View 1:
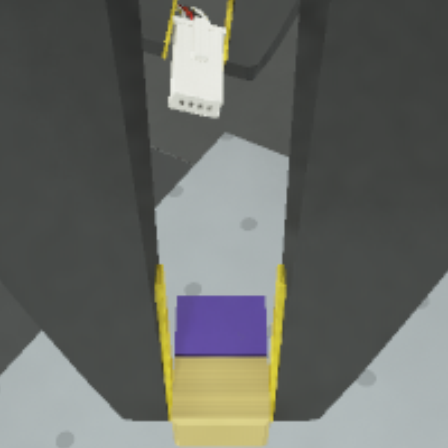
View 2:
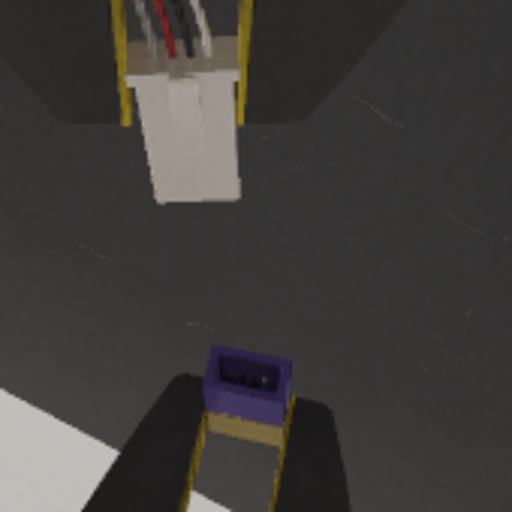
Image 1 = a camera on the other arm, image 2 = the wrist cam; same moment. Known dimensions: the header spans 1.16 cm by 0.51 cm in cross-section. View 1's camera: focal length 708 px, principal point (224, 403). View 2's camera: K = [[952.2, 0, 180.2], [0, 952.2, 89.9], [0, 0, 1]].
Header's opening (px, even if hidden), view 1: (221, 310)
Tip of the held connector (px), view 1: (195, 105)
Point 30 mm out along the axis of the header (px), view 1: (221, 188)
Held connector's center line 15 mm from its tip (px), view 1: (197, 63)
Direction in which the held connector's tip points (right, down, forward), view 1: [0.00, 0.85, -0.53]
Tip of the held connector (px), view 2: (197, 187)
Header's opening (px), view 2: (247, 373)
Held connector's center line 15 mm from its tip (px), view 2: (189, 121)
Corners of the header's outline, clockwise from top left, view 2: (218, 353), (281, 366), (276, 393), (212, 379)
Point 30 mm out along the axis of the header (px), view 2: (242, 298)
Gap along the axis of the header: 57.6 mm
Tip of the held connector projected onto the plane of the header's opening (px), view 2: (218, 358)
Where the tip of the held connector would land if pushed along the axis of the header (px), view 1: (188, 316)

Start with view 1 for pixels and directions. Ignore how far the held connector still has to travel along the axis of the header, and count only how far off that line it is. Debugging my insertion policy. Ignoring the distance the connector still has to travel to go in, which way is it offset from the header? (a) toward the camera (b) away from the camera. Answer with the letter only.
b

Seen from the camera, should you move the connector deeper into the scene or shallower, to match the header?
Shallower

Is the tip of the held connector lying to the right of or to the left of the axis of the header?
Left

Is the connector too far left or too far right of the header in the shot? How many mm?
Left, 5.6 mm

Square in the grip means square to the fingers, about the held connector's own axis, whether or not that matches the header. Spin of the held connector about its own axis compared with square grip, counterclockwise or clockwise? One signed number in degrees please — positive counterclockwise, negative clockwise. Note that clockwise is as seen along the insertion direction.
0

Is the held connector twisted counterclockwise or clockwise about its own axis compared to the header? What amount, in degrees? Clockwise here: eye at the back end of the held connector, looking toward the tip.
Counterclockwise, 14°
